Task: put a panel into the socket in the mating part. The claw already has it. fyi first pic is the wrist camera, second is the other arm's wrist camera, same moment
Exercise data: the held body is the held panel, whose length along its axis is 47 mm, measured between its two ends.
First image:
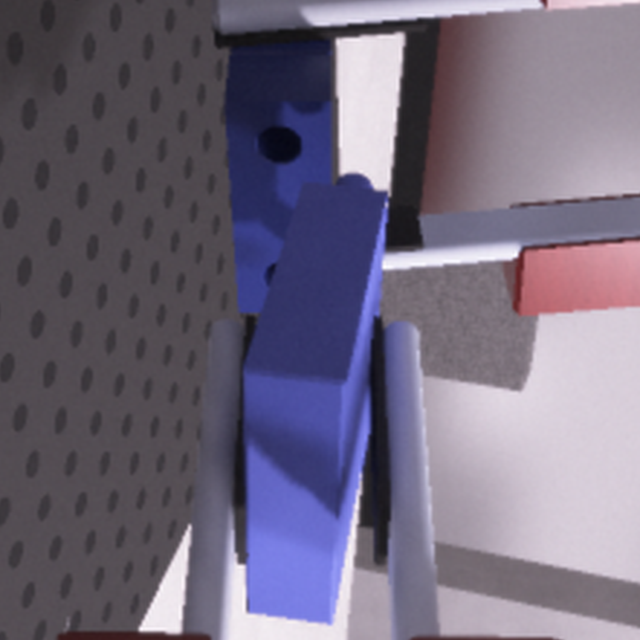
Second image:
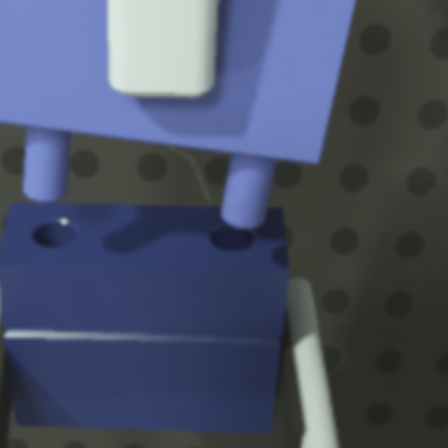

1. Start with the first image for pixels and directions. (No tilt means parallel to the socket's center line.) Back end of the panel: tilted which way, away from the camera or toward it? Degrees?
Toward the camera, 6°

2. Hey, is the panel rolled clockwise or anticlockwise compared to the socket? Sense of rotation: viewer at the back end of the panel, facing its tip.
Clockwise

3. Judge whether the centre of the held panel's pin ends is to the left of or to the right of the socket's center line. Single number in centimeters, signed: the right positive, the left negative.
0.95

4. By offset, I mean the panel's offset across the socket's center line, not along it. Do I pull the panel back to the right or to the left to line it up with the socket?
left

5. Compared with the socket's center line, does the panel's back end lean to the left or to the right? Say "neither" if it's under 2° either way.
Left

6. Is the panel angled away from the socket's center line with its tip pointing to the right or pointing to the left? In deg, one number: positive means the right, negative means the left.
9
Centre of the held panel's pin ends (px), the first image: (350, 262)
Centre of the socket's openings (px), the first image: (281, 214)
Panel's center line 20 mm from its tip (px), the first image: (328, 354)
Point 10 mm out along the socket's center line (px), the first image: (279, 261)
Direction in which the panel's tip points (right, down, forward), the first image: [0.16, -0.62, 0.77]
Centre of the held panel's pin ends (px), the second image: (143, 208)
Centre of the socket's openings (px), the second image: (143, 235)
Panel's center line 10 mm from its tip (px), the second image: (153, 128)
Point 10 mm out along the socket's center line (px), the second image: (143, 169)
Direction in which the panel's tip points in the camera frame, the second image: [-0.11, 0.83, 0.55]
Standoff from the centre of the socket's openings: 1.08 cm
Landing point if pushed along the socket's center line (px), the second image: (143, 280)
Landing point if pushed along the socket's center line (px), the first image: (349, 212)
